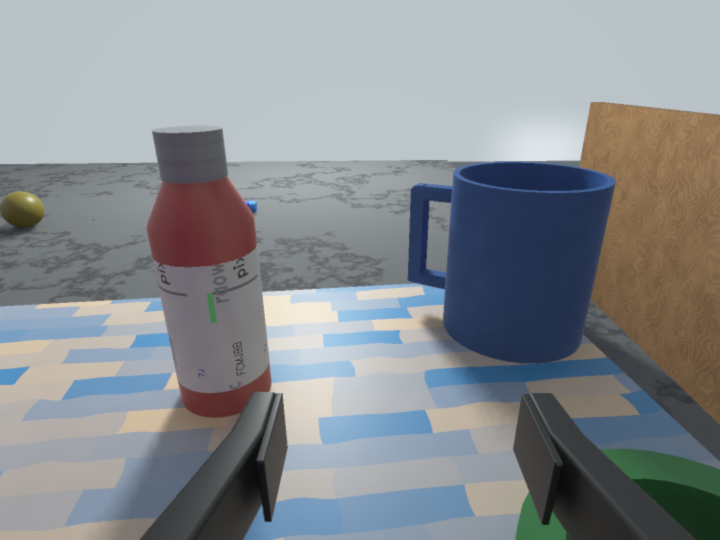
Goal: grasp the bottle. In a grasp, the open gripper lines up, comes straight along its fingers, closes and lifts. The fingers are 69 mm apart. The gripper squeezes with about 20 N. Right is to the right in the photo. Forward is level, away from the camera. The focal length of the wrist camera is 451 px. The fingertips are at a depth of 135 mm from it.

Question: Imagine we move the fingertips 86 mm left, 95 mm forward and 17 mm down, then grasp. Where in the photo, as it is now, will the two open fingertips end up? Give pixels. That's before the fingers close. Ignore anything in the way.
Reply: (147, 318) and (282, 318)

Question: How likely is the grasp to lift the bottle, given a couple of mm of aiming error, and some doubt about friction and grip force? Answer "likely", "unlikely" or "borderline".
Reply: likely

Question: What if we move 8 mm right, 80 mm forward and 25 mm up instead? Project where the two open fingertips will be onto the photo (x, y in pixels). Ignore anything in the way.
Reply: (327, 248) and (484, 248)

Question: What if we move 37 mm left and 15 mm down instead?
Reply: (171, 459) and (391, 460)
